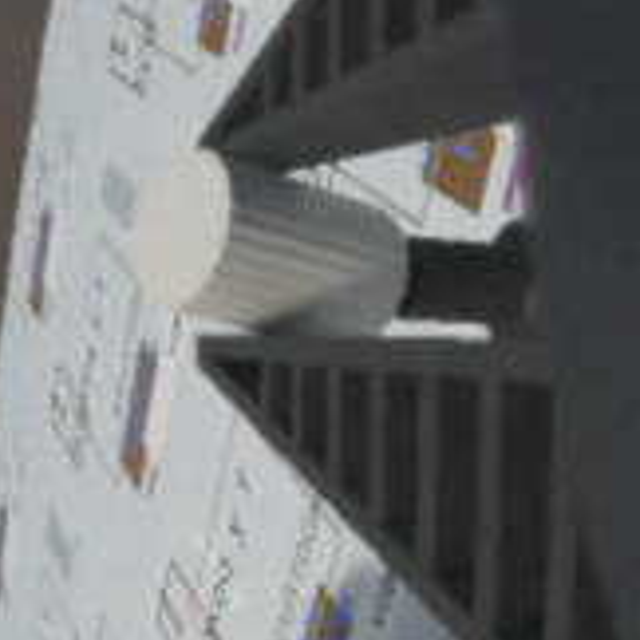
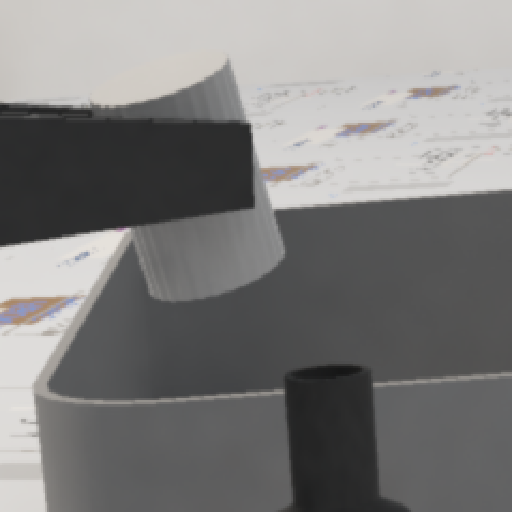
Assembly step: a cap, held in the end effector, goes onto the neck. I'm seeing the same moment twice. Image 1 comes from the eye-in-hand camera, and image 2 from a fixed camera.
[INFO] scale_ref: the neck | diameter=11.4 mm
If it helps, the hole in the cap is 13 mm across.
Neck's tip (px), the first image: [401, 277]
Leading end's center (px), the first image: [355, 278]
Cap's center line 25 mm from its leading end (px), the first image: [183, 229]
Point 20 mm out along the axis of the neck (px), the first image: [264, 268]
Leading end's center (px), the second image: [217, 271]
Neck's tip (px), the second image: [327, 371]
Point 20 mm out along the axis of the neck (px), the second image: [315, 213]
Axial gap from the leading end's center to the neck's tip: 14.0 mm
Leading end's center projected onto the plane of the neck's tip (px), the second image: [226, 381]
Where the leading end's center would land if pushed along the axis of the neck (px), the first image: [454, 285]

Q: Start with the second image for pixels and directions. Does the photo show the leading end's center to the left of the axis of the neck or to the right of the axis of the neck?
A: Left

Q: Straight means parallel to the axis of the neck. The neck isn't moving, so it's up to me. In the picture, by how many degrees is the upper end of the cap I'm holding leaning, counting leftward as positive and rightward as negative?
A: 11°

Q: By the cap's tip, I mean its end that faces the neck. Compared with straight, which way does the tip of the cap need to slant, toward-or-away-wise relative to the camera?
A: Toward the camera
